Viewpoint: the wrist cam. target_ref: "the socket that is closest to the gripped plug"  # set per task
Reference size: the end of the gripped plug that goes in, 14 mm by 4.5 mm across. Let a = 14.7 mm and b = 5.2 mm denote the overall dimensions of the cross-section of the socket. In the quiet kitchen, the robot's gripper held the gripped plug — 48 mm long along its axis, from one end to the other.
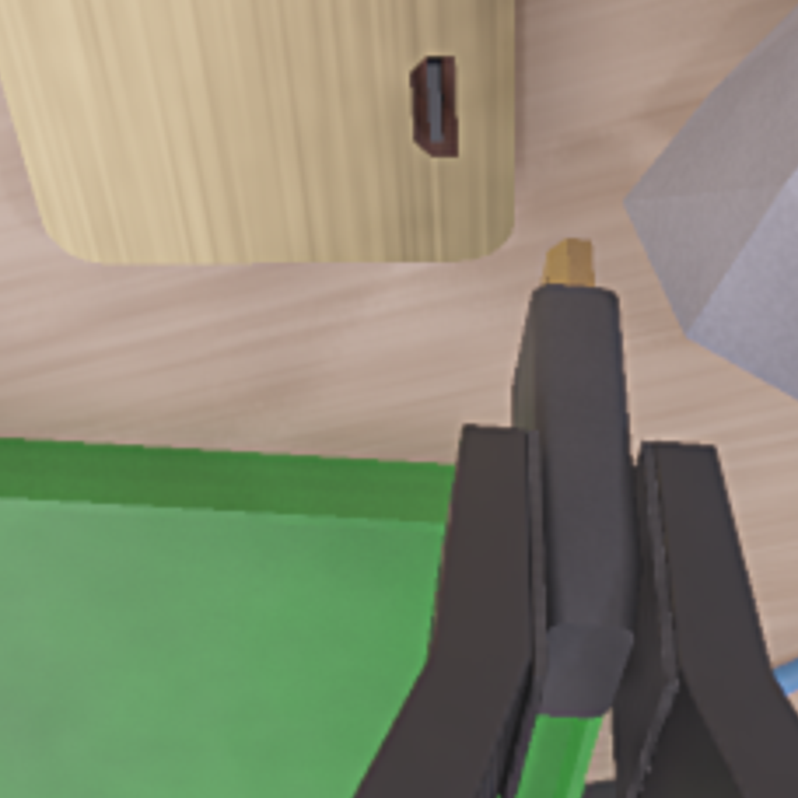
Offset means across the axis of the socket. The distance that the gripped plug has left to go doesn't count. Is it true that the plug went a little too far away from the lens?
Yes
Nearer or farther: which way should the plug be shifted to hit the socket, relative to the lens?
Nearer
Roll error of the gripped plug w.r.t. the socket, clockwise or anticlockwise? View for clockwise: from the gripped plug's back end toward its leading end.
Clockwise
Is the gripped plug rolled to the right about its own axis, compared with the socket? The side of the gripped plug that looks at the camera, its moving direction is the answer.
Yes
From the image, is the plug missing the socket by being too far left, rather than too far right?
No
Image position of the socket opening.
[434, 108]
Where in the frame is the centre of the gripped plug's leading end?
[560, 282]
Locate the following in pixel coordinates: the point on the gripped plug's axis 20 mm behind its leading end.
[567, 424]
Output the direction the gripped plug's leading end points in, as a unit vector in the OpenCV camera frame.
[0.00, -0.69, 0.72]
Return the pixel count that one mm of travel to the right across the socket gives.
8.8
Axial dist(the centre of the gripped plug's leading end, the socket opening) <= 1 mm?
No
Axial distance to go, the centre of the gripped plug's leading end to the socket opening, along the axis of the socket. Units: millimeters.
18 mm
